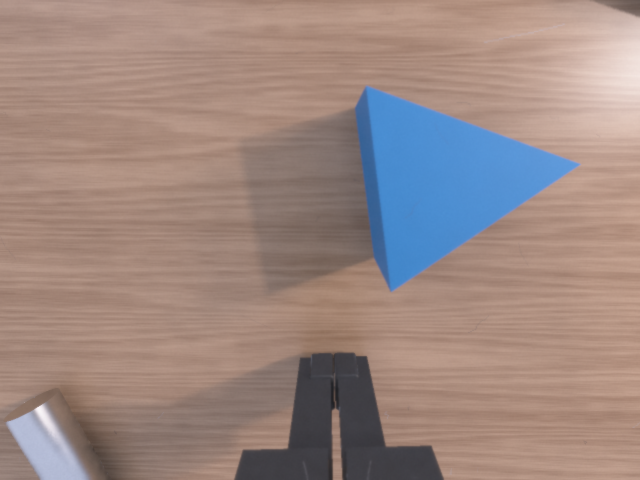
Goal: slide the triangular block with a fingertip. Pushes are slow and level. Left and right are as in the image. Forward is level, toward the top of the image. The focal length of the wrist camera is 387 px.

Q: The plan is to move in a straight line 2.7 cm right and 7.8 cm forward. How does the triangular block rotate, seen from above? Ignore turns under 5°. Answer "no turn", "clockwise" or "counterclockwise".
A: clockwise

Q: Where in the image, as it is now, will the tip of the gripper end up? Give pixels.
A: (404, 185)

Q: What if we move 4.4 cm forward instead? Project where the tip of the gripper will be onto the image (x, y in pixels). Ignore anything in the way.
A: (334, 269)

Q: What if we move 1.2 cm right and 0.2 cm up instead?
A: (361, 371)

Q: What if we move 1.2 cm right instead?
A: (362, 368)
